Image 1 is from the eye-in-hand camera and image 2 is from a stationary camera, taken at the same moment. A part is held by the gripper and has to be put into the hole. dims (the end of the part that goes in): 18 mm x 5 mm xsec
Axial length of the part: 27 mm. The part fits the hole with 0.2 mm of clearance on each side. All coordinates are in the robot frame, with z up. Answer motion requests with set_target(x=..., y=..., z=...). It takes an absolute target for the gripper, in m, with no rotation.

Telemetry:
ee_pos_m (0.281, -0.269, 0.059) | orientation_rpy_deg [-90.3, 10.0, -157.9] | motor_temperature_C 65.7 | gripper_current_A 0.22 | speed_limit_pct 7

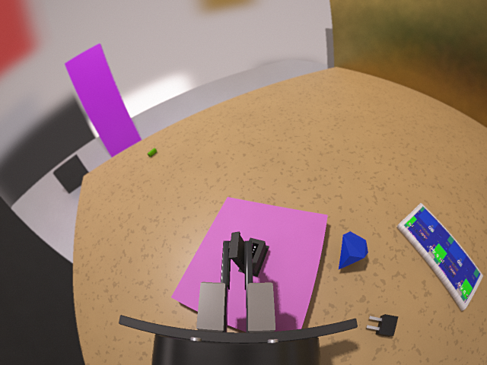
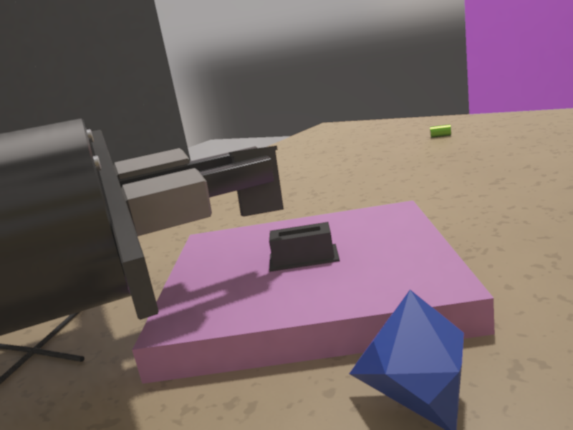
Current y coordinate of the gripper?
-0.269
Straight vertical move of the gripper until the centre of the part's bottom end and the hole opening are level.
set_target(x=0.281, y=-0.269, z=0.047)
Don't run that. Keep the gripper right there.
set_target(x=0.281, y=-0.269, z=0.059)
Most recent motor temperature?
65.7 C
